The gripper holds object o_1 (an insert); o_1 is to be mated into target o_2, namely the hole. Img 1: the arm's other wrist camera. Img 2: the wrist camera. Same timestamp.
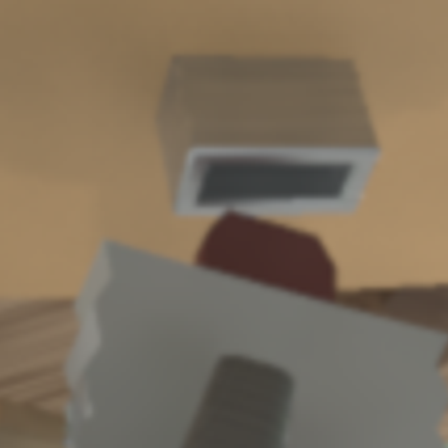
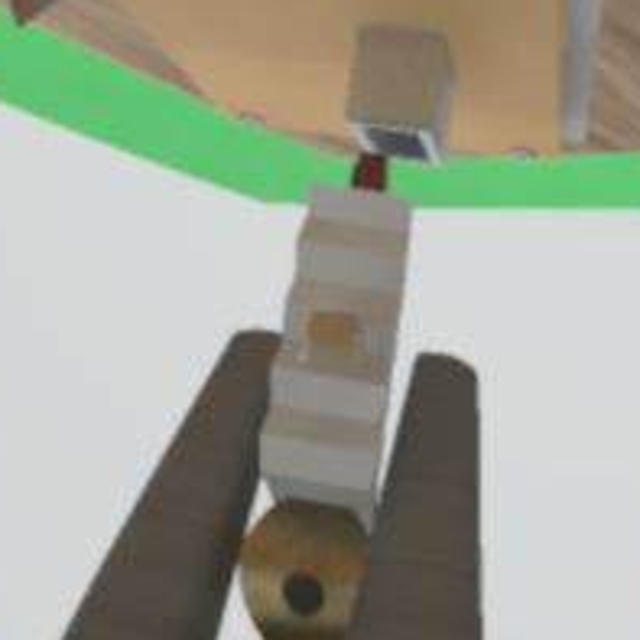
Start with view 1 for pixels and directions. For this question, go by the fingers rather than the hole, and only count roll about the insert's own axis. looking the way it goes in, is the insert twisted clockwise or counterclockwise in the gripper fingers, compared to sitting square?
clockwise
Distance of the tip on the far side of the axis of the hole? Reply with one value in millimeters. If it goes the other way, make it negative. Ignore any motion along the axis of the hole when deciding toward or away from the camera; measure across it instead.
1.6
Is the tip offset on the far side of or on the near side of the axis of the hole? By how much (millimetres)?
1.6 mm to the far side
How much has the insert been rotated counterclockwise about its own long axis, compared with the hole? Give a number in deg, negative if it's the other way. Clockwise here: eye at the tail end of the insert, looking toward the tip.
-7
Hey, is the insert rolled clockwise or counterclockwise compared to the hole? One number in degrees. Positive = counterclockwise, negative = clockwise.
-7
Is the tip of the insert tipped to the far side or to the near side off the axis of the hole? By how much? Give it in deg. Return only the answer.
7° to the far side
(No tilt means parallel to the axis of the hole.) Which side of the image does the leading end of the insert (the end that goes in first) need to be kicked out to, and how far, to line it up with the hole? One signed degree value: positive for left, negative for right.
15°
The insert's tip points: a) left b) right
b
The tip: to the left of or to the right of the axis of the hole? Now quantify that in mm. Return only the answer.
1.9 mm left
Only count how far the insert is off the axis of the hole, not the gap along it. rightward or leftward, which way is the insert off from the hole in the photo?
leftward
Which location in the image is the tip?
(268, 230)
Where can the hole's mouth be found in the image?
(277, 185)
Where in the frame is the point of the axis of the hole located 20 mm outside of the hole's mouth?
(327, 372)
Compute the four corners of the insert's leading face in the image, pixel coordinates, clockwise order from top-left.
(227, 208), (318, 235), (307, 252), (218, 226)
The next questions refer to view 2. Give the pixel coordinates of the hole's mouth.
(397, 145)
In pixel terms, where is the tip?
(373, 170)
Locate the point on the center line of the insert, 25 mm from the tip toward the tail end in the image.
(340, 377)
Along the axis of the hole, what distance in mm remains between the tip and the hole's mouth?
3.6 mm
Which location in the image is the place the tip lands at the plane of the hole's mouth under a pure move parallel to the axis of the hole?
(378, 140)
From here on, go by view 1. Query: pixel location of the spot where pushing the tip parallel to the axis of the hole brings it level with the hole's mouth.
(260, 199)
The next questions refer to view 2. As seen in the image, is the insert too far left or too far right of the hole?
Too far left
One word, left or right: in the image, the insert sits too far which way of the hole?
left
